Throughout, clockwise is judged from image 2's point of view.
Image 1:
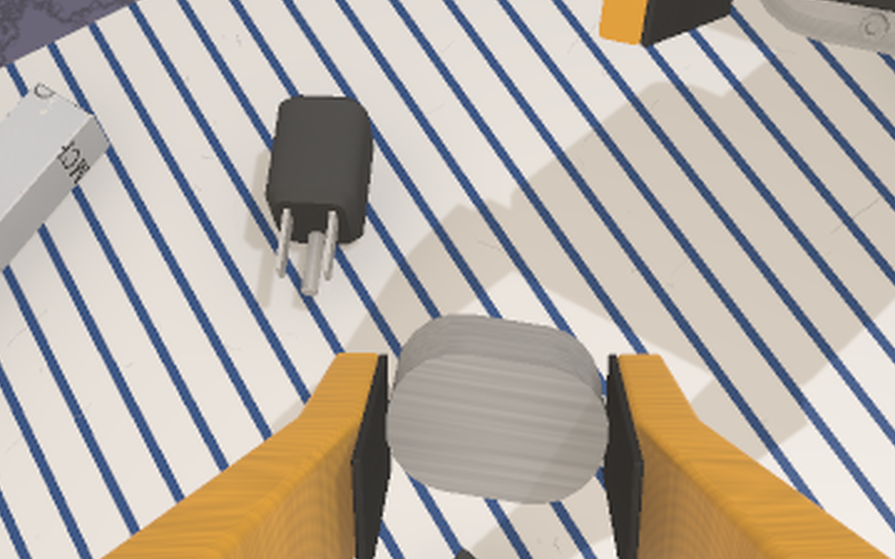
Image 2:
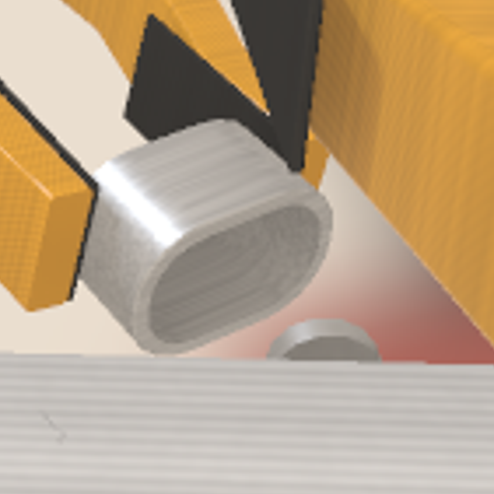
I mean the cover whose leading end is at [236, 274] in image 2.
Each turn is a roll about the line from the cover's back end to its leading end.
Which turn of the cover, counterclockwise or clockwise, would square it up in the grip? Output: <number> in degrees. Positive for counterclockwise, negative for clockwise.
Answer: -10
